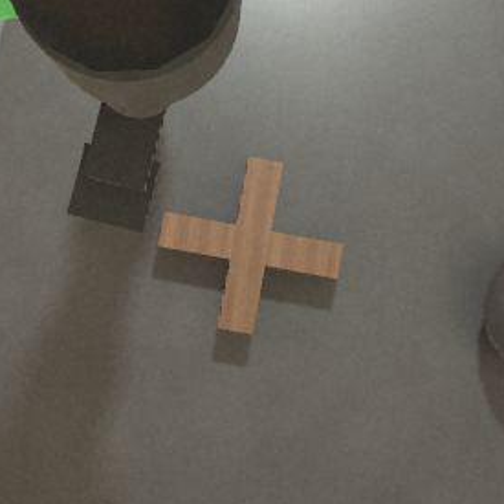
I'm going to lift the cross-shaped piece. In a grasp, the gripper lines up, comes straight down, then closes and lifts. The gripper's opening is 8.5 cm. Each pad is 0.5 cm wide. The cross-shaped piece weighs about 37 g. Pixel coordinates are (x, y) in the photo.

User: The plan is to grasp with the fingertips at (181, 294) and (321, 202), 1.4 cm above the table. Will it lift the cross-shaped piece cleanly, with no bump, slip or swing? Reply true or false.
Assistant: true
